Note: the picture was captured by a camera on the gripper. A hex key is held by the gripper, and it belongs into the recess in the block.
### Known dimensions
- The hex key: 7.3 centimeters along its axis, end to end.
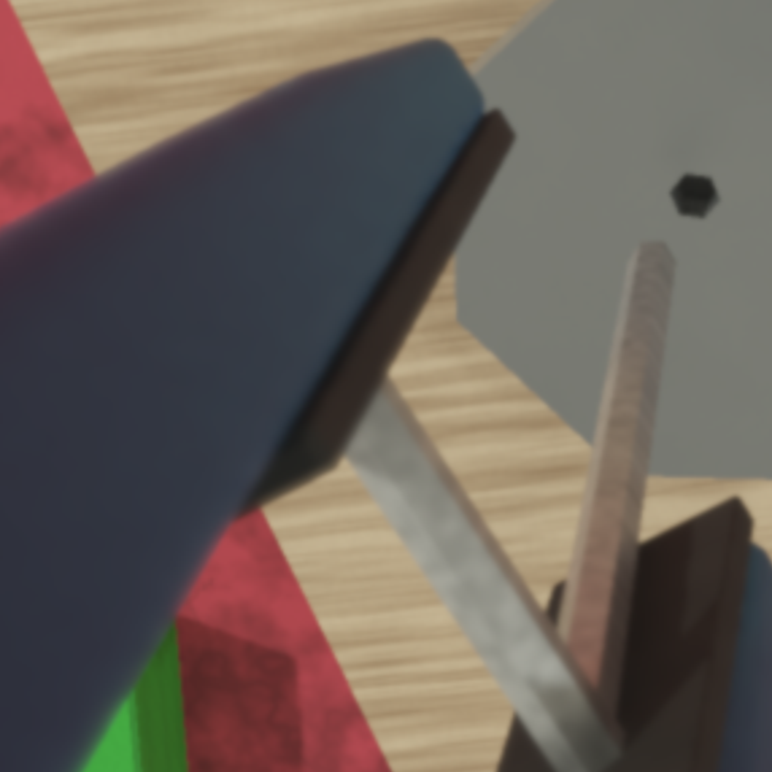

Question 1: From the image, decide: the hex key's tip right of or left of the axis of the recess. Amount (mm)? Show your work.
Leading end at (652, 260), recess at (694, 196)
Gap along the axis ≈ 13.9 mm
Pushed straight in, it lands at (668, 203)
Its miss has a component of 24.1 px left
Scale that way ≈ 11.1 px/mm
Offset = 24.1 / 11.1 = 2.2 mm
So: 2.2 mm left
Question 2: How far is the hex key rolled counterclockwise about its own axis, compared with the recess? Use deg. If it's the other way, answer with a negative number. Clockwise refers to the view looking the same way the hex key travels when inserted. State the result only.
8
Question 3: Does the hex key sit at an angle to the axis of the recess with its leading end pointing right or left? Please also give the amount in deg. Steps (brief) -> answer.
Leading end at (652, 260)
50 mm back along its center line: (606, 540)
If it were straight, that would be at (572, 553)
The difference has a component of 30.4 px right
At about 16.03 px/mm, that's 30.4 / 16.03 = 1.9 mm
Its back end leans asin(1.9 / 50) = 2° that way, so its leading end points left
So: 2 degrees left
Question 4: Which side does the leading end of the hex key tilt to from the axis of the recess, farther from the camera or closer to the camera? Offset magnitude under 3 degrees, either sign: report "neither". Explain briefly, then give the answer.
If it were straight, the hex key would be seen about 22° from end-on
It's seen about 21° from end-on
Its back end leans 22 - 21 = 1° closer to the camera, so its leading end points farther from the camera
So: neither
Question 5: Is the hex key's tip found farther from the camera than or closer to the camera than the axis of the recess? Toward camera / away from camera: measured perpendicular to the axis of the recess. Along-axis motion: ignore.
Farther
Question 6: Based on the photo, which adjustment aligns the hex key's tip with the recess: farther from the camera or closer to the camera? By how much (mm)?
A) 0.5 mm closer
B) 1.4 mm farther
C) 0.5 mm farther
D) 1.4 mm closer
D
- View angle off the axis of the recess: 20 degrees
